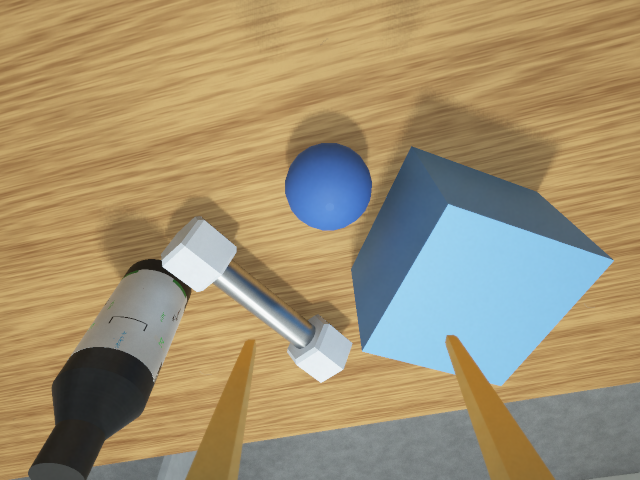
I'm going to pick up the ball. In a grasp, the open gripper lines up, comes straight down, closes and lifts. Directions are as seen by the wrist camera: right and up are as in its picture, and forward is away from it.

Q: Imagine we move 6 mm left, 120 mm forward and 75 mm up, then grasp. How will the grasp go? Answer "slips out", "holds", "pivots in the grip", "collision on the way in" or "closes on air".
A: holds

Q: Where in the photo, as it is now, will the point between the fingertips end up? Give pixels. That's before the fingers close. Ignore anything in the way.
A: (327, 177)

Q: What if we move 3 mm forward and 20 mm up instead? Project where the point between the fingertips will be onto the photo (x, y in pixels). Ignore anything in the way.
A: (350, 281)
